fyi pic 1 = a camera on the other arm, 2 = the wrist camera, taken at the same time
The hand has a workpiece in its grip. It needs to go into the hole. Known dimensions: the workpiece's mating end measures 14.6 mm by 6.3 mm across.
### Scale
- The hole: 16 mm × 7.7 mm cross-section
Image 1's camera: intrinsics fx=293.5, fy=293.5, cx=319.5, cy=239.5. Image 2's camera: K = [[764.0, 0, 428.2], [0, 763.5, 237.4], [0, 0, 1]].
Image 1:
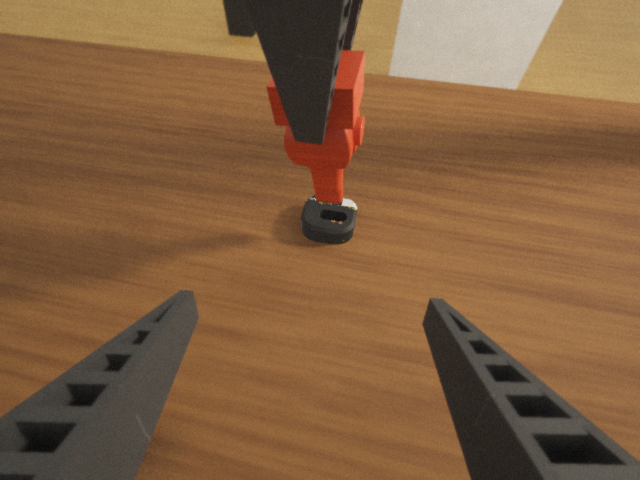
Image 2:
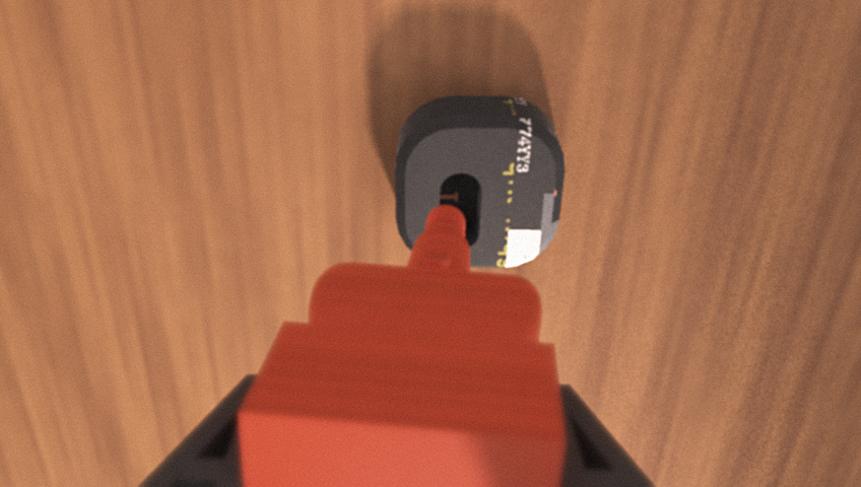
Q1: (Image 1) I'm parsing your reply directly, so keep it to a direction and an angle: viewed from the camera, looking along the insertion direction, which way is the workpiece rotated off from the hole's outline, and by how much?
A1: clockwise 1.7°
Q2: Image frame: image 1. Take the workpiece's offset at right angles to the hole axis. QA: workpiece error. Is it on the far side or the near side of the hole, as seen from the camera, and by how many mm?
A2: Near side, 2.8 mm
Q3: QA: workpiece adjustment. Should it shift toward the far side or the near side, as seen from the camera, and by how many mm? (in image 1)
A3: Far side, 2.8 mm
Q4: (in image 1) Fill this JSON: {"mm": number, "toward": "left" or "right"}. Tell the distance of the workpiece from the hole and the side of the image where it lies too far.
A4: {"mm": 2.8, "toward": "left"}
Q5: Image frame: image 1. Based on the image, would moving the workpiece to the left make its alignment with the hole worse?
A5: Yes
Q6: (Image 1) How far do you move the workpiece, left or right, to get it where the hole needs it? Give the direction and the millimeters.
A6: 2.8 mm right
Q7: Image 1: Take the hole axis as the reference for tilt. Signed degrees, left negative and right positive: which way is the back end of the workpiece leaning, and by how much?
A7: -6.0°
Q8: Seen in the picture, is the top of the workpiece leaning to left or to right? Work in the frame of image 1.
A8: left
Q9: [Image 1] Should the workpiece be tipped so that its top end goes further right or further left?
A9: right
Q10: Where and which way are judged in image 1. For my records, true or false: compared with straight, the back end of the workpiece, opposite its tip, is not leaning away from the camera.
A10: True
